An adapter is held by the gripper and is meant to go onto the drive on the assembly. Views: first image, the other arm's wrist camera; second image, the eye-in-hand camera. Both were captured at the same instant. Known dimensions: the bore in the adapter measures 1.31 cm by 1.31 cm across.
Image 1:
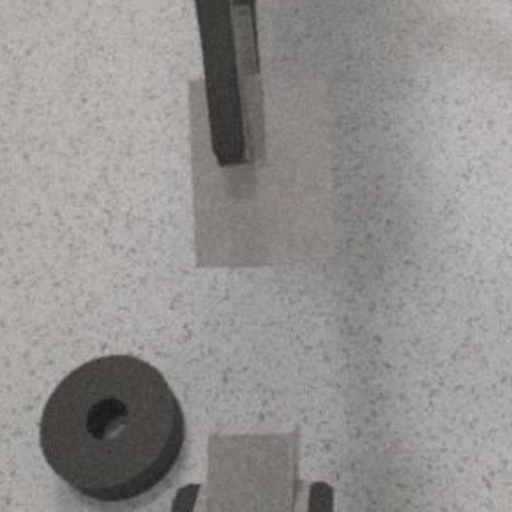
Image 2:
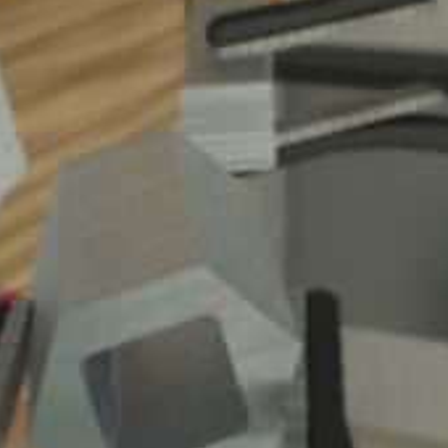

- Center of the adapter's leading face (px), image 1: (263, 259)

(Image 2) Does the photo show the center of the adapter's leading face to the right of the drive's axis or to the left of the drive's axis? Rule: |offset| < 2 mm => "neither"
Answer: Left

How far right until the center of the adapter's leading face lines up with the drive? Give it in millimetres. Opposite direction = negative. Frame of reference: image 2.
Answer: 9.1

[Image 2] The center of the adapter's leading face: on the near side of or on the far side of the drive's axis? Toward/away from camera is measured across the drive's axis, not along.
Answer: Far side

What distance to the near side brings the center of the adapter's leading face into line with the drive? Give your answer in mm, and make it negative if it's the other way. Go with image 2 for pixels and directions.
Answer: 1.7
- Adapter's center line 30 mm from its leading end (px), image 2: (166, 393)
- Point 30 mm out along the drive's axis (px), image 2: (223, 237)

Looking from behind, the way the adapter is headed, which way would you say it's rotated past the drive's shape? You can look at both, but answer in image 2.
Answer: Counterclockwise.

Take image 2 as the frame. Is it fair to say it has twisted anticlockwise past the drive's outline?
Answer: Yes
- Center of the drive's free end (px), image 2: (227, 127)
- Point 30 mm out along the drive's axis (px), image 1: (257, 234)
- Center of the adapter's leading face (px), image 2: (143, 227)
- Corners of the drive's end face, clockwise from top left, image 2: (178, 86), (271, 80), (276, 168), (184, 174)

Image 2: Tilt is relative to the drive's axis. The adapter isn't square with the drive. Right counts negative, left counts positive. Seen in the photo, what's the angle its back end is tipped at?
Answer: -9°
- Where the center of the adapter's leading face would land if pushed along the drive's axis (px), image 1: (262, 418)
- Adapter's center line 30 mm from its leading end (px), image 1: (255, 85)
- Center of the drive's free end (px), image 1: (255, 427)
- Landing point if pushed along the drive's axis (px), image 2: (160, 133)
